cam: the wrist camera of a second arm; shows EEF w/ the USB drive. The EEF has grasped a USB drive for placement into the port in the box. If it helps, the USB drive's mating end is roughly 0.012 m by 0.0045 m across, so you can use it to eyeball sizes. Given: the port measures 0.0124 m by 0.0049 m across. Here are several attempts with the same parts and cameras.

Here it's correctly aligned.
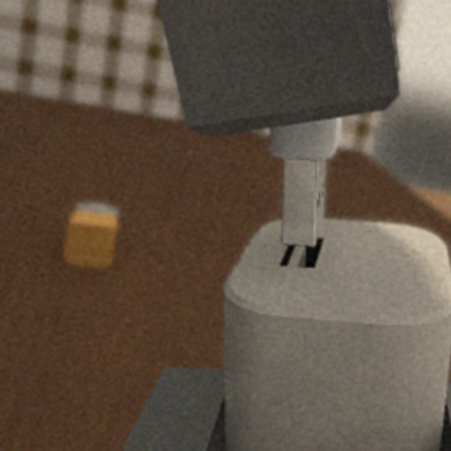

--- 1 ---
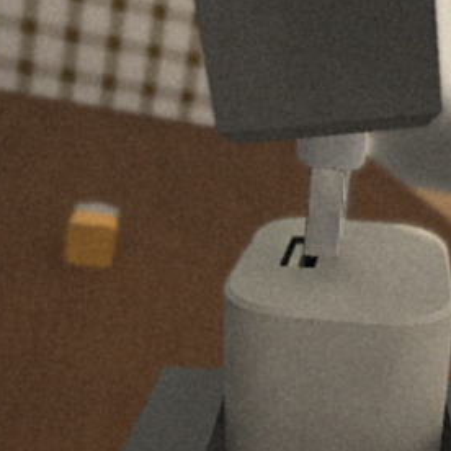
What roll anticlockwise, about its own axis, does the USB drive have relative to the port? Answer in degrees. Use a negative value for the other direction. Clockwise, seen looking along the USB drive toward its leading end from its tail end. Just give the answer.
0

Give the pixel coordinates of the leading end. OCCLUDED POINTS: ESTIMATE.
[324, 240]

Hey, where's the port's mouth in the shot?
[302, 251]

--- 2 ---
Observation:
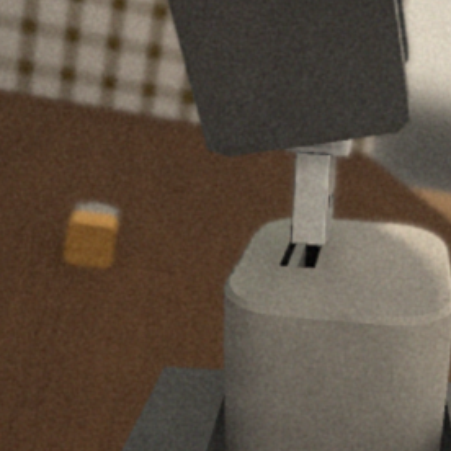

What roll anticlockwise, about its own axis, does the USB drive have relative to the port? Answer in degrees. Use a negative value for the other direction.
0

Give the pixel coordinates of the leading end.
[311, 240]

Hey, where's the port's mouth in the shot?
[302, 251]

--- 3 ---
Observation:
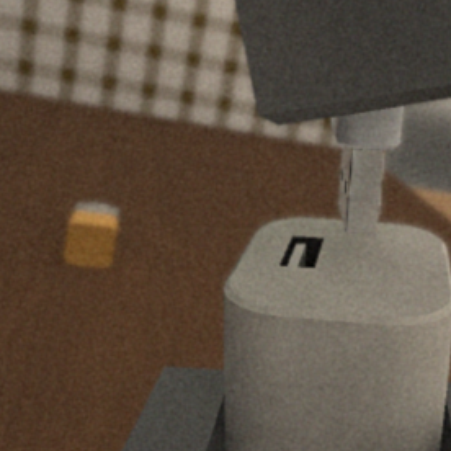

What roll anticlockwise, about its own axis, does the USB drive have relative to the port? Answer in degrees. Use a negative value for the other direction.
10

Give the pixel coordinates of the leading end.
[356, 218]

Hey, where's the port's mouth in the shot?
[302, 251]

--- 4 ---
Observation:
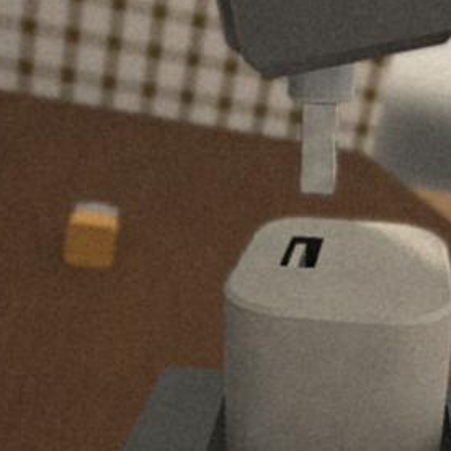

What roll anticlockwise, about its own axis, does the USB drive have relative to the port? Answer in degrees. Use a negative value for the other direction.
3

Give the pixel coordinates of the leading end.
[318, 182]

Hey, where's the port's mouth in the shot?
[302, 251]

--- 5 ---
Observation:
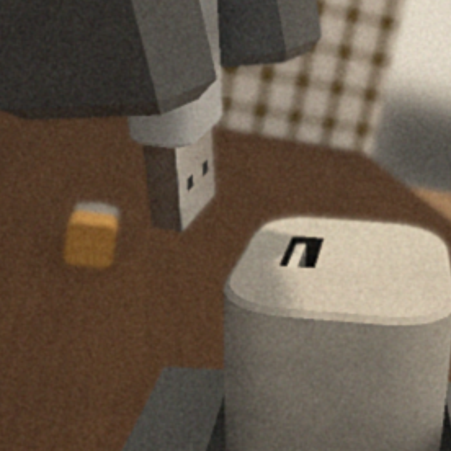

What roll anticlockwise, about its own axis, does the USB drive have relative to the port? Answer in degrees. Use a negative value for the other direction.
-7

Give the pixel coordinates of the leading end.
[184, 211]

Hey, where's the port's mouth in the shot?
[302, 251]

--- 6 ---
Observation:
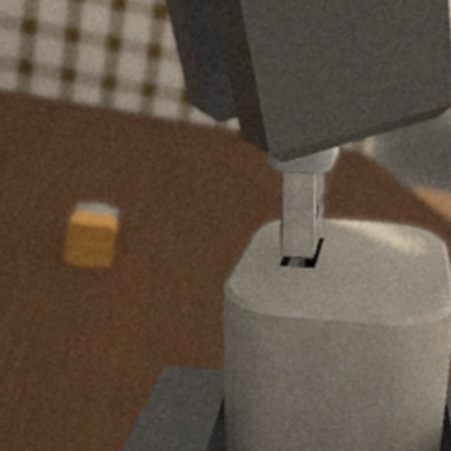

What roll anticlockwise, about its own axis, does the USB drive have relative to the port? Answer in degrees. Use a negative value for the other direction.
0

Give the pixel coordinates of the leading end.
[302, 243]

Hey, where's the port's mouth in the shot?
[302, 251]

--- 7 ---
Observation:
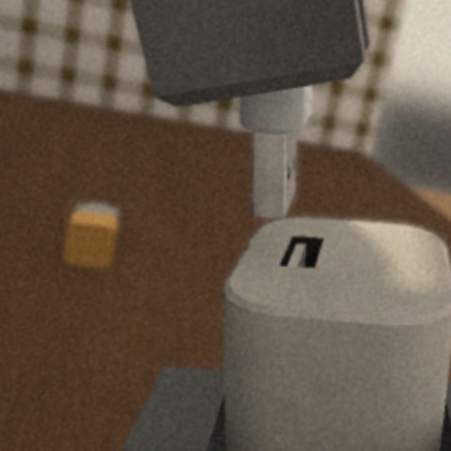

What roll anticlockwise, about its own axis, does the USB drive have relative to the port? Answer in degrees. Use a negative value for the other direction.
1

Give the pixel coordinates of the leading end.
[274, 204]

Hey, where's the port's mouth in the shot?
[302, 251]
